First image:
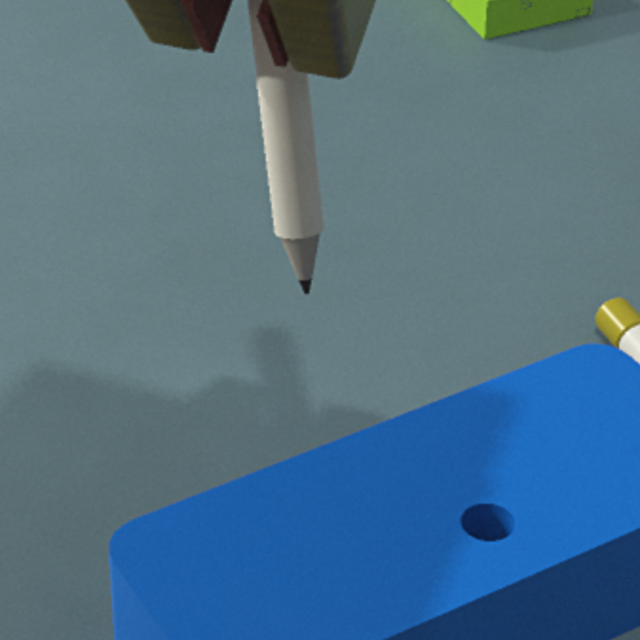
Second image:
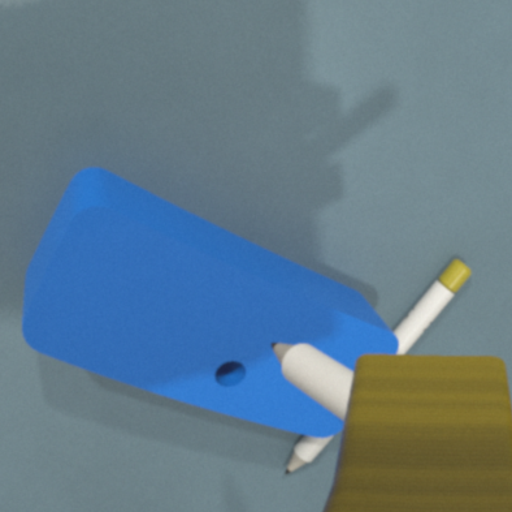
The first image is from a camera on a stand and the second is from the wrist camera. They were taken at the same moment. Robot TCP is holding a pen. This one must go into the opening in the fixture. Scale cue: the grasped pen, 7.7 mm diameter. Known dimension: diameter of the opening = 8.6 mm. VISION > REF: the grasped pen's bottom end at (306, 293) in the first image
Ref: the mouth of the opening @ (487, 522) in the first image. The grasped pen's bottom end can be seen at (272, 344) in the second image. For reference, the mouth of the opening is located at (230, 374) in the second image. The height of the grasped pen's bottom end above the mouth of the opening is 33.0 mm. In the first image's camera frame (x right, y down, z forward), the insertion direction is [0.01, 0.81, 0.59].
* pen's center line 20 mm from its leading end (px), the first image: (293, 172)
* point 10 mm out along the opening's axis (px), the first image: (491, 475)
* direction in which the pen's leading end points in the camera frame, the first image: [0.12, 0.93, 0.34]
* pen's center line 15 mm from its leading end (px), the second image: (313, 372)
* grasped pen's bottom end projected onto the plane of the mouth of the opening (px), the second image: (230, 264)
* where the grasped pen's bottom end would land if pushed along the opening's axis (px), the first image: (304, 451)
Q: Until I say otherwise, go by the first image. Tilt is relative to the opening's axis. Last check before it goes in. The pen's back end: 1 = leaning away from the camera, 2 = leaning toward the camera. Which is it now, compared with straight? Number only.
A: 1
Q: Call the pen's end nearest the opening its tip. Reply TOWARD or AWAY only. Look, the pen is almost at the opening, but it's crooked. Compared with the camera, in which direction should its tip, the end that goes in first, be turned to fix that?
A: AWAY
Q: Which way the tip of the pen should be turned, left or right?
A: It should be turned to the left.
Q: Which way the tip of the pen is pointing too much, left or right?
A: It points too much to the right.
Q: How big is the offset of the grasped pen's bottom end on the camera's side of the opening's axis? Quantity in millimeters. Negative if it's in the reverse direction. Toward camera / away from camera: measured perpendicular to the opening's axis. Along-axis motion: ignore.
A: -14.1
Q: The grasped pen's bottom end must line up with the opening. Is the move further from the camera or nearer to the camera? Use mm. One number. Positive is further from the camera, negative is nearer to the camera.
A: -14.1
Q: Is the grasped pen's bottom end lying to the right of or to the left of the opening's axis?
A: left
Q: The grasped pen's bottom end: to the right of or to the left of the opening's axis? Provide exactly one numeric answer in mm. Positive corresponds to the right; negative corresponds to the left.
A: -29.7
